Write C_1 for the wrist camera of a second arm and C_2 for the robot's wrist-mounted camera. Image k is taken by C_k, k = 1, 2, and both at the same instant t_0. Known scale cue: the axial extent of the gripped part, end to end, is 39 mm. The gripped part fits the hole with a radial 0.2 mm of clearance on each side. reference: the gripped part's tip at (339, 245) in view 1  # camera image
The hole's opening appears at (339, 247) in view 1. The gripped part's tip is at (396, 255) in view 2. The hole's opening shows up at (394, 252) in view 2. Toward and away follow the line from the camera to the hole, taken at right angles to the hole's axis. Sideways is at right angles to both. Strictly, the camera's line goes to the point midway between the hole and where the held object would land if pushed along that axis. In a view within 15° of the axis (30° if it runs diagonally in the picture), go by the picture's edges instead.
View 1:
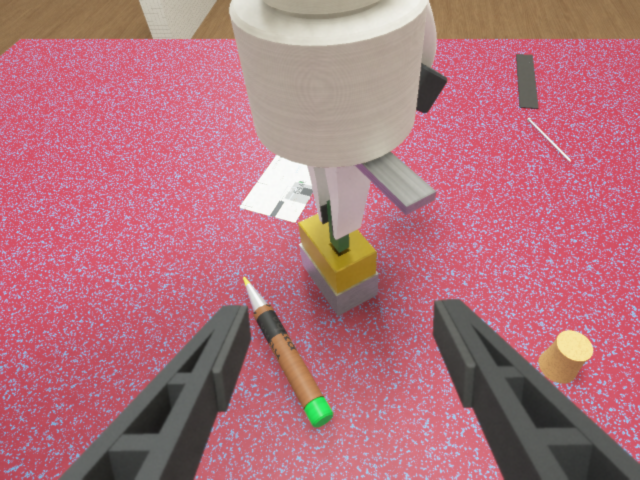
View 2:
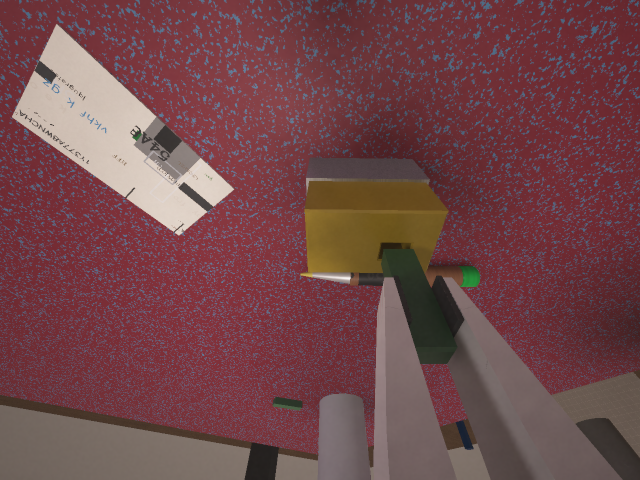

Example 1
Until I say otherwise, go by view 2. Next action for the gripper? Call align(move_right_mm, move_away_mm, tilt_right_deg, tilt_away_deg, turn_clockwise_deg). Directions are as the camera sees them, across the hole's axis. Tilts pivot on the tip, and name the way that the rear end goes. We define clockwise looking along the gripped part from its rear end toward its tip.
align(-0.1, 0.2, 0, 0, 1)
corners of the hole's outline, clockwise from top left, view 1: (329, 244), (340, 238), (349, 250), (338, 256)
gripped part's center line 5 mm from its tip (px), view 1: (339, 240)
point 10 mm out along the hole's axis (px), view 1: (339, 237)
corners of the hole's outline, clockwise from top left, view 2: (381, 243), (411, 244), (407, 260), (378, 259)
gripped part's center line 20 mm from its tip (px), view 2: (410, 297)
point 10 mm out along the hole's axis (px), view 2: (401, 270)
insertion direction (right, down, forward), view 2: [0.00, -0.60, 0.80]
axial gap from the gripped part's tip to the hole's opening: 2.2 mm
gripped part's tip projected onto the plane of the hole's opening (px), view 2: (395, 251)
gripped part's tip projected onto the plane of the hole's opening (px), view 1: (339, 247)
